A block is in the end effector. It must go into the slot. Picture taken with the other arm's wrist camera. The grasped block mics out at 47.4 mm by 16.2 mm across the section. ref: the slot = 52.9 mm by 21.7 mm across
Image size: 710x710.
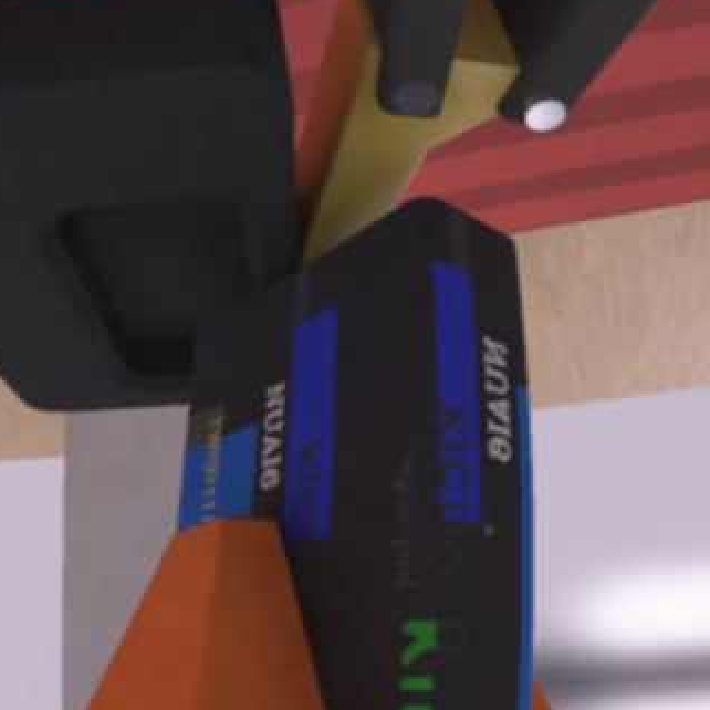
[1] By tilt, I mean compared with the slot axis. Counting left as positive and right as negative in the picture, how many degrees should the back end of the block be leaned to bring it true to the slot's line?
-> -7°
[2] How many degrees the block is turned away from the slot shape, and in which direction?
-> 37° clockwise
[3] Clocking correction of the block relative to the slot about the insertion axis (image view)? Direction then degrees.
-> CCW 37 deg
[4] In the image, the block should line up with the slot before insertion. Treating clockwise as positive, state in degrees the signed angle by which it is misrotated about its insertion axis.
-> +37°
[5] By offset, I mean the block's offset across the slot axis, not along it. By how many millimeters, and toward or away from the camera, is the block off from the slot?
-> 9 mm toward the camera.
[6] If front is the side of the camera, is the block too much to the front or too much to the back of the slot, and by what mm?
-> Too much to the front, 9 mm.
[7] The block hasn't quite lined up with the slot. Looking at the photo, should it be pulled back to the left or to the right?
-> It should be pulled back to the left.
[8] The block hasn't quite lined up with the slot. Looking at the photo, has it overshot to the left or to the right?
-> It has overshot to the right.
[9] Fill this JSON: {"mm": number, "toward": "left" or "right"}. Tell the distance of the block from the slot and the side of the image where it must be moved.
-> {"mm": 22, "toward": "left"}
